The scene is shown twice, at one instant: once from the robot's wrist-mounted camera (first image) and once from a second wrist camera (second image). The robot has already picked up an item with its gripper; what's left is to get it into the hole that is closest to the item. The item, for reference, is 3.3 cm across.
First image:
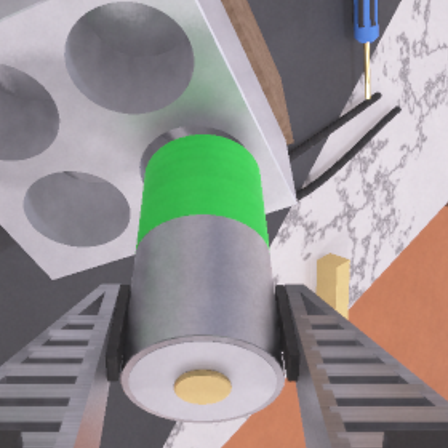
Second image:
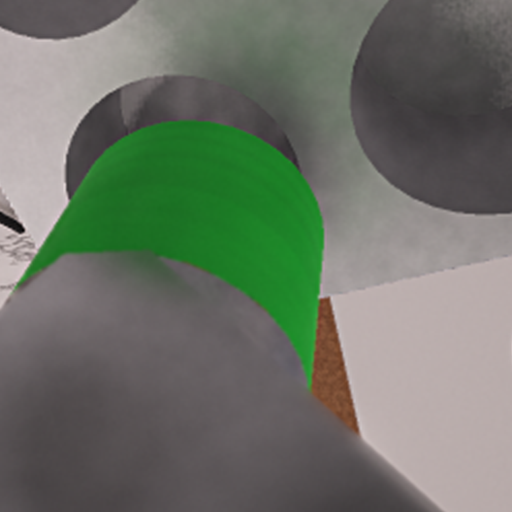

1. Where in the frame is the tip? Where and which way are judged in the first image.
[202, 179]
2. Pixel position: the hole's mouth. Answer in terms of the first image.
[195, 170]
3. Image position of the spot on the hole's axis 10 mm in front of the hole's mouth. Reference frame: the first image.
[195, 194]
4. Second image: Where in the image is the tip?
[195, 235]
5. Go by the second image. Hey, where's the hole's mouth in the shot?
[178, 192]
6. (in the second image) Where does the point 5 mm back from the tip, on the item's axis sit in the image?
[188, 255]
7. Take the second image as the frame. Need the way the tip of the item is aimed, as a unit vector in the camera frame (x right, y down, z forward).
[0.28, -0.58, 0.76]
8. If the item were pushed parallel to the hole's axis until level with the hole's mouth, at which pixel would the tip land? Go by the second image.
[205, 206]
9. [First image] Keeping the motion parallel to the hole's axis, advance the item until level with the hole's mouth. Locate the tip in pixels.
[202, 161]
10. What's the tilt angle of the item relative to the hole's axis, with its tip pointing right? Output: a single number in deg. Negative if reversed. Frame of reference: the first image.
0
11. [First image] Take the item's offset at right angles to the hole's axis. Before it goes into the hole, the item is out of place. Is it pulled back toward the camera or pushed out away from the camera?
Pulled back
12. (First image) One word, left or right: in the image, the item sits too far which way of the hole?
right
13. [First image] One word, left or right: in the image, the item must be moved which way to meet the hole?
left
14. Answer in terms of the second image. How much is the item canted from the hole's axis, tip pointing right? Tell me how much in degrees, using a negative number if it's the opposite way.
0
